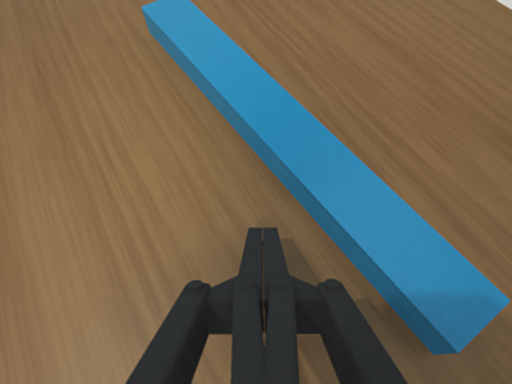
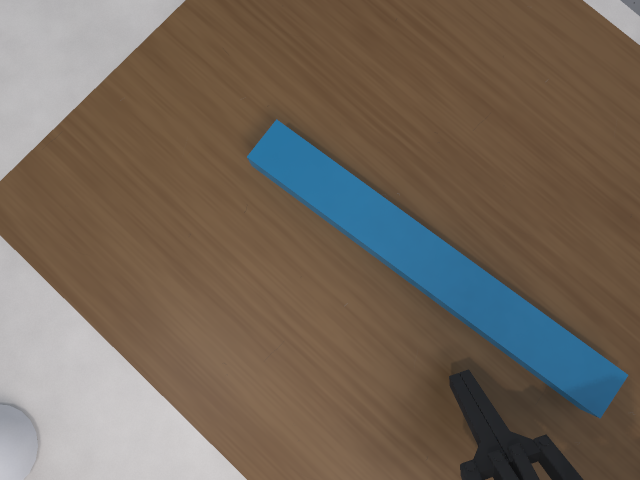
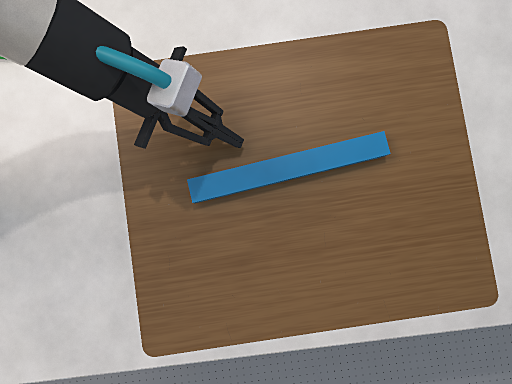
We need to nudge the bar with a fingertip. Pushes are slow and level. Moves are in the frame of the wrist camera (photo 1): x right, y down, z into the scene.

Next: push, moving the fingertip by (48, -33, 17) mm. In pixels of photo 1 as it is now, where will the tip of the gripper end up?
(355, 169)

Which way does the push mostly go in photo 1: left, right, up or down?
right

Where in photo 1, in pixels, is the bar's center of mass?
(272, 123)

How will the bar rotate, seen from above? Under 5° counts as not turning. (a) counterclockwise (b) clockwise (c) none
a
